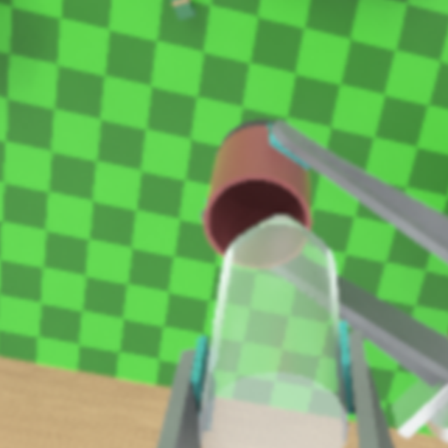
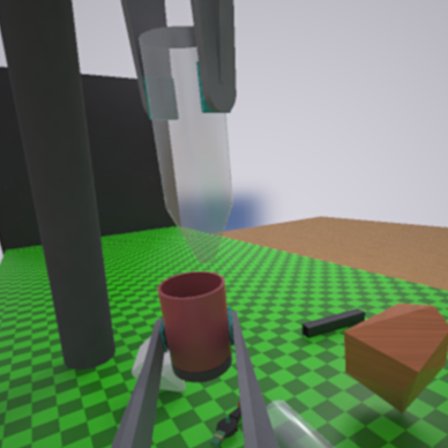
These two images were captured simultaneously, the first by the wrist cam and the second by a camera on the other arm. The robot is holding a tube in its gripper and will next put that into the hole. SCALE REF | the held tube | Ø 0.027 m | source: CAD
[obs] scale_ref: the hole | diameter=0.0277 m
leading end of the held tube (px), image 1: (281, 226)
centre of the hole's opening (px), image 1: (257, 223)
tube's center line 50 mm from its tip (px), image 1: (277, 334)
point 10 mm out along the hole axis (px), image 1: (256, 240)
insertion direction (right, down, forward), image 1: [-0.10, -0.49, 0.86]
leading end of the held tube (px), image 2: (206, 260)
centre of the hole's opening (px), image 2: (191, 283)
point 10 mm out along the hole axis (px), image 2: (188, 263)
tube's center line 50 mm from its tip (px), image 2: (191, 135)
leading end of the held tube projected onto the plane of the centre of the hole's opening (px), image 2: (209, 284)
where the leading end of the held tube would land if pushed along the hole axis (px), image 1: (281, 207)

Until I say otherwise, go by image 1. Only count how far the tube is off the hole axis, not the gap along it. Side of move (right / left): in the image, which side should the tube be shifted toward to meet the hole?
Left

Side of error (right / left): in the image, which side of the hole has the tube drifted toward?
Right

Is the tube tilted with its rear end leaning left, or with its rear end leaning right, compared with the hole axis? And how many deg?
0.0°

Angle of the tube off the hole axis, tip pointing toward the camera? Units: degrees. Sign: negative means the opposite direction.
0.0

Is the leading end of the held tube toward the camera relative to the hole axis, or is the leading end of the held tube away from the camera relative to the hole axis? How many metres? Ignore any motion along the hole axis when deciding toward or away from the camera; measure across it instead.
toward, 0.006 m

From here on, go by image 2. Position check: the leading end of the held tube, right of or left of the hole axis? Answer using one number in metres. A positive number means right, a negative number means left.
0.008

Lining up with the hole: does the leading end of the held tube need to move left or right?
left

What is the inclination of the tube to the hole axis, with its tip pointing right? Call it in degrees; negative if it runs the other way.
0.0
